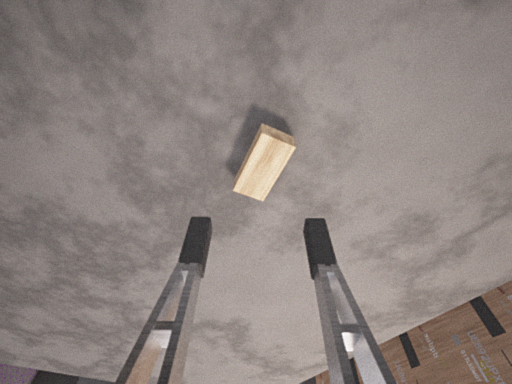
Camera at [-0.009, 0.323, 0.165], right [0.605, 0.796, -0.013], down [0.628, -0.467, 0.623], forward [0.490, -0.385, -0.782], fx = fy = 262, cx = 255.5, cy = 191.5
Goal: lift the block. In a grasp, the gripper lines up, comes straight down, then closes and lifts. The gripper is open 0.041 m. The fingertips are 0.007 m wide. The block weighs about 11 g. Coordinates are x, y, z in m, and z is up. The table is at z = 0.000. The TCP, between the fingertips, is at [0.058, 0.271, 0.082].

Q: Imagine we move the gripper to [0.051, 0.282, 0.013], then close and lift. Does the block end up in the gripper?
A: No

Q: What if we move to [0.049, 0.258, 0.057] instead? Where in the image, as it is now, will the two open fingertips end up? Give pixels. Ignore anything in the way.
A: [188, 190] and [266, 191]

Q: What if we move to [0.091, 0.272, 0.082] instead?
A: [258, 261] and [338, 262]
